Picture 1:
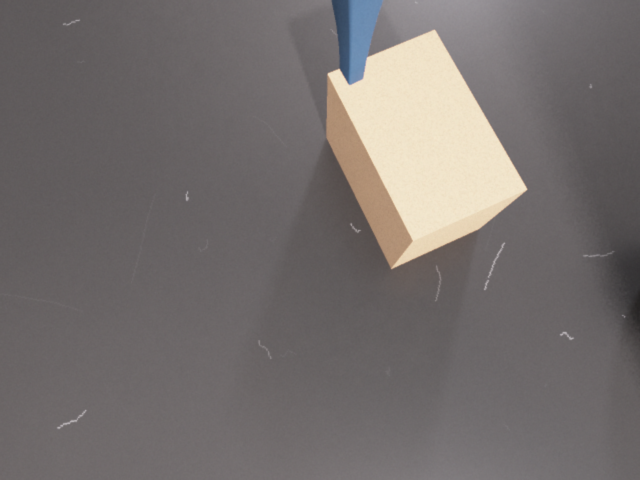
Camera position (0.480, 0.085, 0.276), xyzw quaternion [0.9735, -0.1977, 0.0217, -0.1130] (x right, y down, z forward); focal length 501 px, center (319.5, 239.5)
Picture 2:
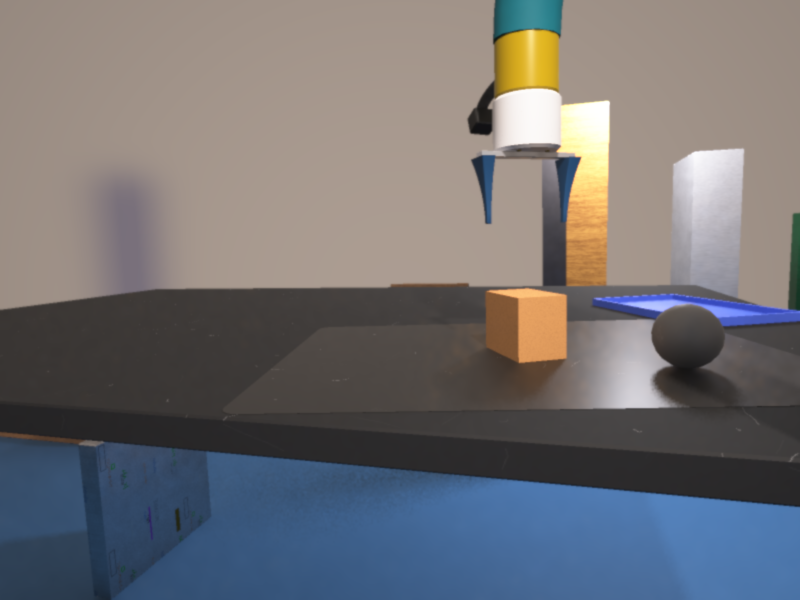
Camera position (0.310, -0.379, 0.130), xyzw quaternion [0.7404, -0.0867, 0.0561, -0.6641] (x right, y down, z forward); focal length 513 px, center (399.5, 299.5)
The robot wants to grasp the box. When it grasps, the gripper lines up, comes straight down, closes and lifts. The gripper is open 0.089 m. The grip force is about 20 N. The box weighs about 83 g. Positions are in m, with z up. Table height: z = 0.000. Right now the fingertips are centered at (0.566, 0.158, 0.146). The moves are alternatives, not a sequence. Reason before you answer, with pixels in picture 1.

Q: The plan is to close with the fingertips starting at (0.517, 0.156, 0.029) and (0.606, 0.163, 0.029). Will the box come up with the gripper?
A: Open fingertips: (333, 199) and (480, 126)
Their height above the table: 0.029 m
Way in: clear.
The fingers overlap it by 0.040 m from their tips.
Width at the pads: 0.055 m
Once gripped, the pads press on it head-on.
Weight: about 83 g
Center of mass: (411, 159), 0.001 m horizontally from the middle of where it's gripped
The pads can hold that.
Answer: Yes

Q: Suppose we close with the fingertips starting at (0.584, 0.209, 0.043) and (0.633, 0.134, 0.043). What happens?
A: Open fingertips: (411, 54) and (563, 142)
Their height above the table: 0.043 m
Way in: clear.
The fingers overlap it by 0.025 m from their tips.
They meet a corner or a slope.
That's too steep for friction to hold.
Answer: It slips out as the fingers close.

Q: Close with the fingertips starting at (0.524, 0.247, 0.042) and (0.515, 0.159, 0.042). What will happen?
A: Open fingertips: (278, 36) and (327, 188)
Their height above the table: 0.042 m
Way in: clear.
Between the pads: nothing. They close 0.010 m to the side of it.
Answer: The fingers miss it, and close on air.

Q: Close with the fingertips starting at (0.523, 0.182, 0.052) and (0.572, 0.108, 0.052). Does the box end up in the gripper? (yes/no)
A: Open fingertips: (324, 132) and (484, 231)
Their height above the table: 0.052 m
Way in: clear.
The fingers overlap it by 0.017 m from their tips.
They meet a corner or a slope.
That's too steep for friction to hold.
Answer: no

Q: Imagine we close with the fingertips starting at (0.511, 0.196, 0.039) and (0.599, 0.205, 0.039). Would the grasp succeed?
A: Open fingertips: (291, 130) and (439, 55)
Their height above the table: 0.039 m
Way in: clear.
The fingers overlap it by 0.029 m from their tips.
Width at the pads: 0.055 m
Once gripped, the pads press on it head-on.
Weight: about 83 g
Center of mass: (411, 159), 0.043 m horizontally from the middle of where it's gripped
The pads can hold that.
Answer: Yes

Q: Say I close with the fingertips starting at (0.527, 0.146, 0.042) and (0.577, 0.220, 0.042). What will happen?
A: Open fingertips: (361, 201) and (390, 43)
Their height above the table: 0.042 m
Way in: clear.
The fingers overlap it by 0.026 m from their tips.
They meet a corner or a slope.
That's too steep for friction to hold.
Answer: It slips out as the fingers close.
